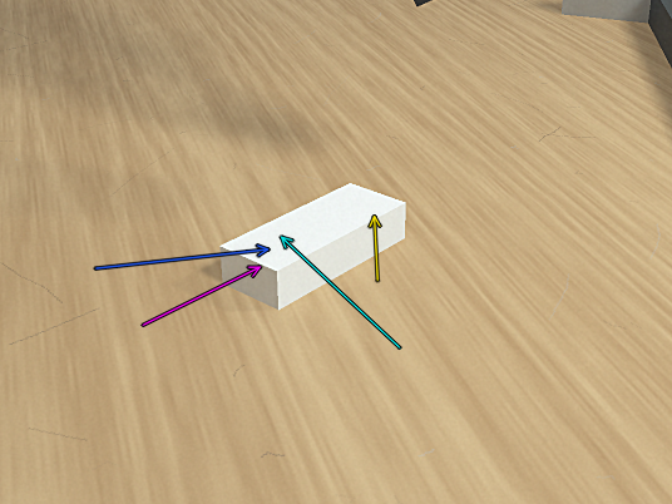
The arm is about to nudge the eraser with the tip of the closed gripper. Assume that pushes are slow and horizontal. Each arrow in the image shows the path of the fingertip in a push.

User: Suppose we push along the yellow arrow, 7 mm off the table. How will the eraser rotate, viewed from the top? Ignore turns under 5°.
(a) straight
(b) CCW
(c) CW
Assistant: b

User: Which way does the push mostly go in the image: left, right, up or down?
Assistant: up

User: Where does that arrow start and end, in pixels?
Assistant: From (377, 280) to (374, 216)
